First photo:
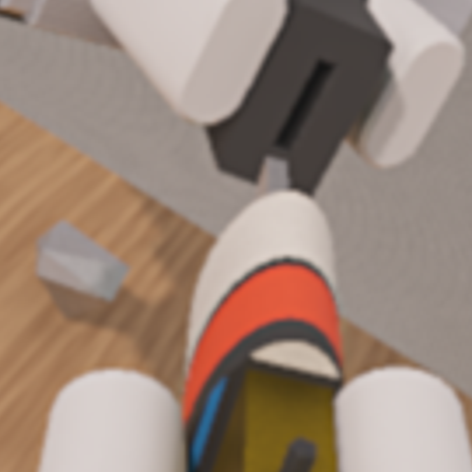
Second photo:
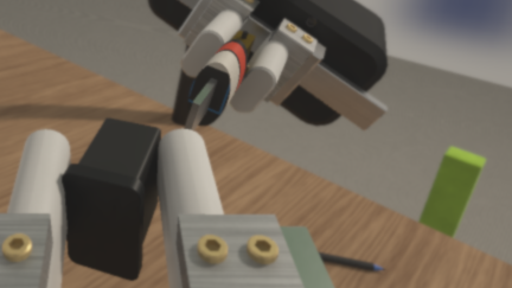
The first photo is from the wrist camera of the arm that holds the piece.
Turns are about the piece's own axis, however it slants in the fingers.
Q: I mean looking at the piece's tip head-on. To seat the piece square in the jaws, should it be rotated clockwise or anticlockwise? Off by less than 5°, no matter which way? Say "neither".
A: clockwise
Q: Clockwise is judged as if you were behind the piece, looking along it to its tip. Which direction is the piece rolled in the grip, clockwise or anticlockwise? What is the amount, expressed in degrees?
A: 16° clockwise
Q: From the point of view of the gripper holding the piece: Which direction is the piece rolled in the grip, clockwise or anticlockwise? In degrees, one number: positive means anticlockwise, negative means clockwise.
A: -16
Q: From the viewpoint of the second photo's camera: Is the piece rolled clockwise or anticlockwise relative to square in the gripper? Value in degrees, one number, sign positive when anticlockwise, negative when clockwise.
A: 16
